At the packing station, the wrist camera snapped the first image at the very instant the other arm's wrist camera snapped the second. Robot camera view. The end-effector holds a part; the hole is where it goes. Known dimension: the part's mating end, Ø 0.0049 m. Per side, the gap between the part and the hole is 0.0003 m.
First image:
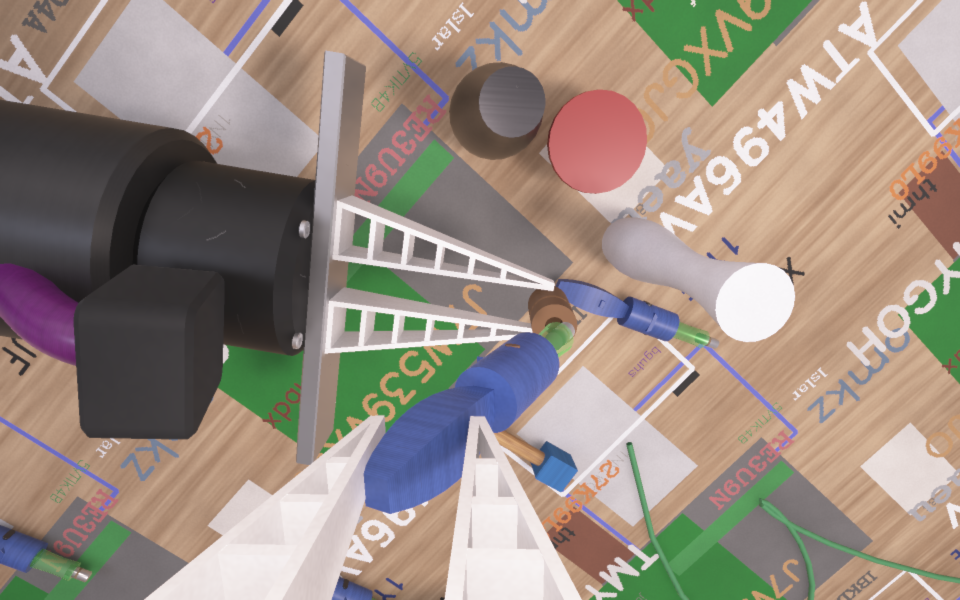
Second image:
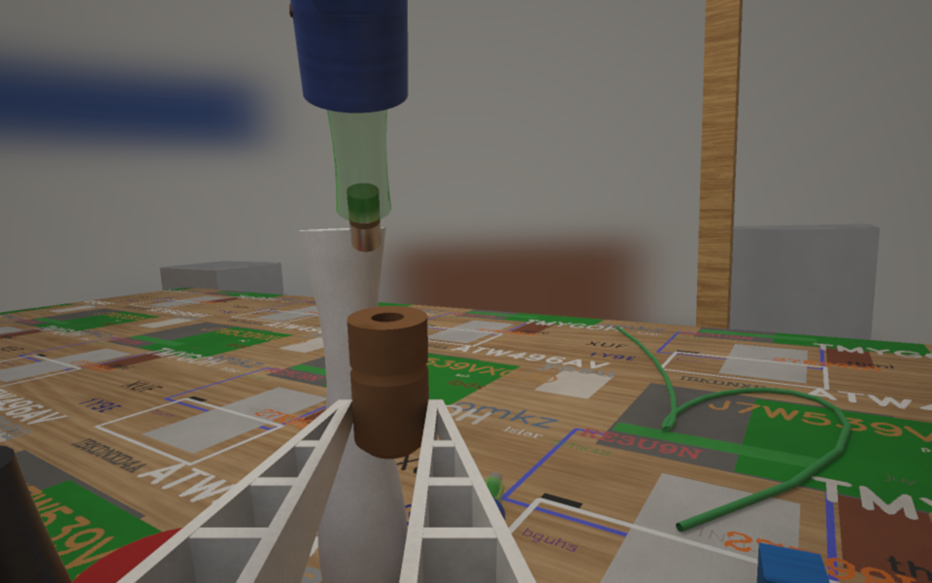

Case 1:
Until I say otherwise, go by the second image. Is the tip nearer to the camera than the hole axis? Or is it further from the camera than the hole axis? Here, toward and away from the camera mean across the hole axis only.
further

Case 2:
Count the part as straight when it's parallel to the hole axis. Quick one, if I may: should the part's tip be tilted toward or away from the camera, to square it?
Toward
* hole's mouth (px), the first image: (554, 326)
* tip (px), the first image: (566, 330)
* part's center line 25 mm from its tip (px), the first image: (530, 360)
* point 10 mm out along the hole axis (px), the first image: (557, 337)
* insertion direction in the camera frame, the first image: [0.04, -0.29, 0.96]
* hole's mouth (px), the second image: (387, 316)
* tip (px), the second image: (366, 243)
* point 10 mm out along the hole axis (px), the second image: (385, 258)
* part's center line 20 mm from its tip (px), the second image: (358, 127)
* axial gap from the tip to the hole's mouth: 12.2 mm
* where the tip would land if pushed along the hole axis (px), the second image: (369, 314)
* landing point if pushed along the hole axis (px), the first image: (561, 316)

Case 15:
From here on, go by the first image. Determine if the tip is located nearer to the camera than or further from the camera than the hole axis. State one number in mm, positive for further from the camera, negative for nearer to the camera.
-2.1

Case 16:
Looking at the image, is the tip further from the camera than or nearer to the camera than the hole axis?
nearer
